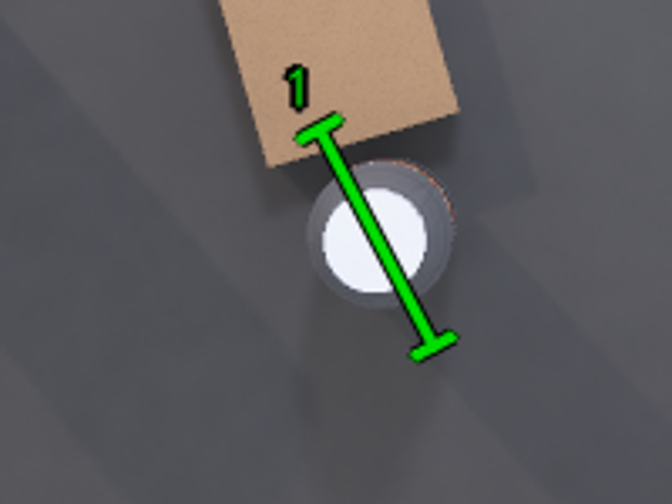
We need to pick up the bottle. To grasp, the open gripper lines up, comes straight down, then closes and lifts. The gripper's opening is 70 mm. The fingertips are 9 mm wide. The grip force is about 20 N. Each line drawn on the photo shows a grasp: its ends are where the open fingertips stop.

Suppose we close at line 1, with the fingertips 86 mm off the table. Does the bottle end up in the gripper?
Yes.
